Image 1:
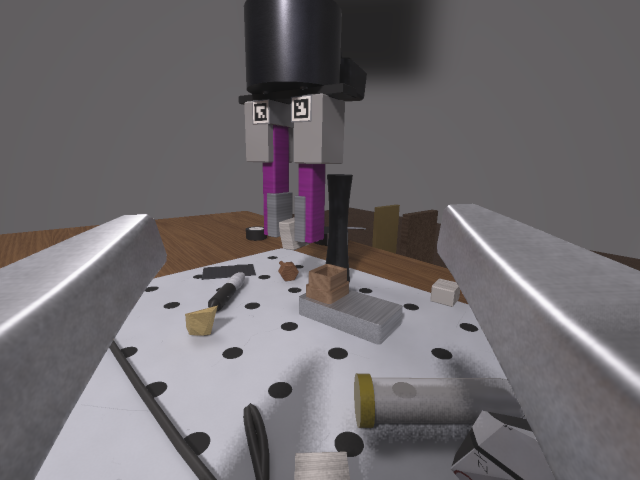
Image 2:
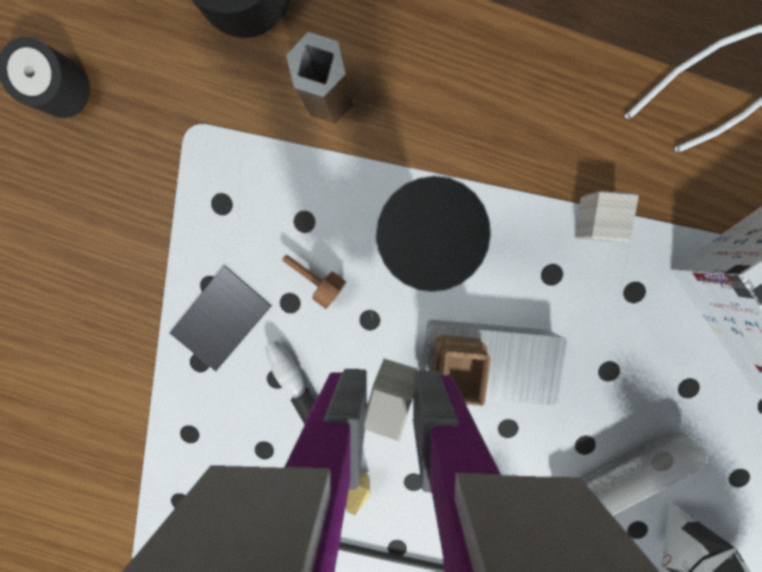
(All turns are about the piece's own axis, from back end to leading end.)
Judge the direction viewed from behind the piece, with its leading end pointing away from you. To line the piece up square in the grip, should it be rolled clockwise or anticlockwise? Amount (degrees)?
13° anticlockwise
